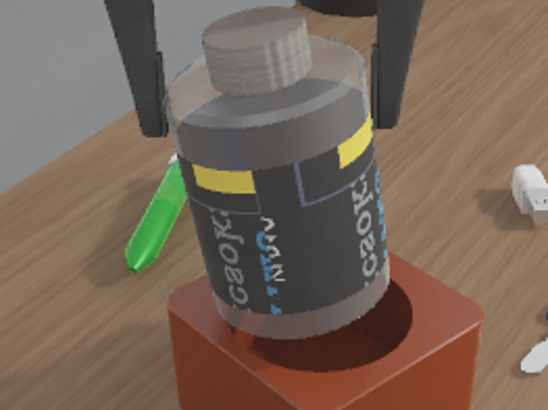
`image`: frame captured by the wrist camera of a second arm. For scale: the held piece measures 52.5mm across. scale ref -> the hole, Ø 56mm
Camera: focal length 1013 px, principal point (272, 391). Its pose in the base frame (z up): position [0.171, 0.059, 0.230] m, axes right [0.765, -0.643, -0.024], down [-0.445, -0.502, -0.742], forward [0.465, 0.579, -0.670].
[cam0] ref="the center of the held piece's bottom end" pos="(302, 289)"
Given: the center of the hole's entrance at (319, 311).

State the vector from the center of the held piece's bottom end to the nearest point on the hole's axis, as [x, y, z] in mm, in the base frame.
[3.3, -4.1, 0.0]
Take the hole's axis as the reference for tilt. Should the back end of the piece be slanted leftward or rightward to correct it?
It should be slanted rightward.
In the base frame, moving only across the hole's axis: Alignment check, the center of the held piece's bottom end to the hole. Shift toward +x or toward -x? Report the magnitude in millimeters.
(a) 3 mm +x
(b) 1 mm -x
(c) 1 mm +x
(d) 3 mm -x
a
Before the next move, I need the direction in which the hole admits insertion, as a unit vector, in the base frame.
[0.00, 0.00, -1.00]
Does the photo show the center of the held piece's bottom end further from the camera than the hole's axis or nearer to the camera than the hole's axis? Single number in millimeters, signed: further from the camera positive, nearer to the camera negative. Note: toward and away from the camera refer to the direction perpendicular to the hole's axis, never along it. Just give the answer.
+1
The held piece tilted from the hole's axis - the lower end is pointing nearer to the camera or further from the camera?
Nearer
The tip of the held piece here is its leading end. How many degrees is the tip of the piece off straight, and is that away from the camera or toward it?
1.8°, toward the camera
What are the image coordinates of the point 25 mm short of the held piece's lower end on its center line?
(288, 216)
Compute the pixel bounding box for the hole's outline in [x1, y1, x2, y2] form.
[227, 258, 412, 372]
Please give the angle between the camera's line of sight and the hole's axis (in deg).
52.4
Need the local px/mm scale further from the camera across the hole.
2.0
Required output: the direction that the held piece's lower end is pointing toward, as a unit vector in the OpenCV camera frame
[0.17, 0.75, 0.63]
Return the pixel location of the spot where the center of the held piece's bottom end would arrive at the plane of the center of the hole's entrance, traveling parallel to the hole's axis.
(302, 309)
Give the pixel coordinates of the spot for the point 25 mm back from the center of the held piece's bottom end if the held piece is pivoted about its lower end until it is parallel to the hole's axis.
(302, 217)
